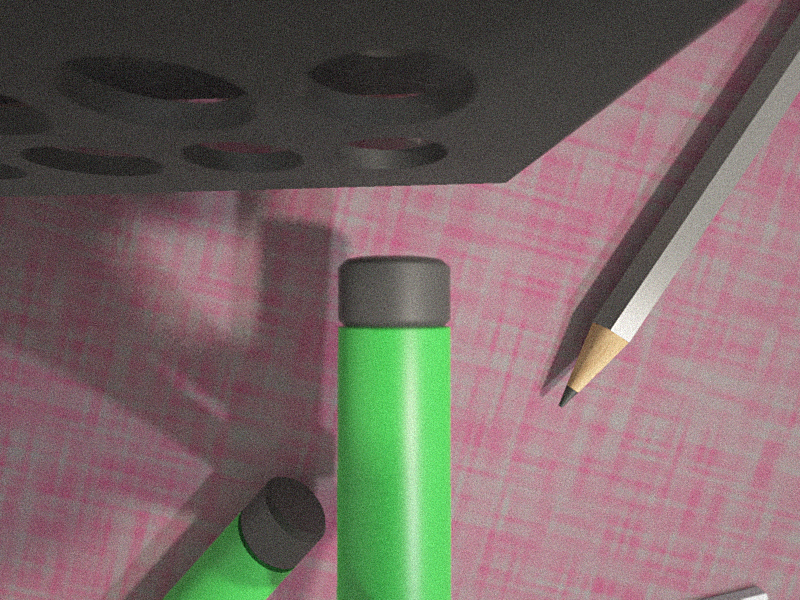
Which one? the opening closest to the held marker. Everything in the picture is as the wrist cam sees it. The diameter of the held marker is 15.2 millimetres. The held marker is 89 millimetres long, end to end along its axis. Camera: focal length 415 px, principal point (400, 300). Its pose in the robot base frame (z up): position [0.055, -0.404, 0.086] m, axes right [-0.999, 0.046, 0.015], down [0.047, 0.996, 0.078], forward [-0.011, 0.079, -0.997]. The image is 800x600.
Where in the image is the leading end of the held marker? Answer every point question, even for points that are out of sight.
(394, 261)
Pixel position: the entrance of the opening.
(390, 155)
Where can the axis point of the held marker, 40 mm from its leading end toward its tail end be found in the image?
(393, 558)
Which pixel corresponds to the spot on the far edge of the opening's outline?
(390, 169)
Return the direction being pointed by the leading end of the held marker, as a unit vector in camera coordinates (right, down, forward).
[0.00, -1.00, 0.02]
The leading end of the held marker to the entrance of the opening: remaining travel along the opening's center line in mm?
14.5 mm
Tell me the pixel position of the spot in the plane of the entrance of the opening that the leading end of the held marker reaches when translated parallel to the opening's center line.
(391, 151)
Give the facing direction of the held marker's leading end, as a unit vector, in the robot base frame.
[-0.05, -0.99, -0.10]
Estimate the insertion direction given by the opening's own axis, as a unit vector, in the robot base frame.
[-0.02, -1.00, 0.00]
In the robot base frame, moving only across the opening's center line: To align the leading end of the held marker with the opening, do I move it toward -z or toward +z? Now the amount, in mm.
-z, 1.8 mm
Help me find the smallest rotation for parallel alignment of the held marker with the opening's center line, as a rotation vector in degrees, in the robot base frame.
[-5, 0, 2]
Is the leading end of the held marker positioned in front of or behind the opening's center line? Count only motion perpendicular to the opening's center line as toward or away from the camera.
In front
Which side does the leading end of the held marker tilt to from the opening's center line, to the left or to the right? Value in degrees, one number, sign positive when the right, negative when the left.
2
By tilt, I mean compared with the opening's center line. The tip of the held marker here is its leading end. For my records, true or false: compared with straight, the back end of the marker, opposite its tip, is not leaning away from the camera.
True
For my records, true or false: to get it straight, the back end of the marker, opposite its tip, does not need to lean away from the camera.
False
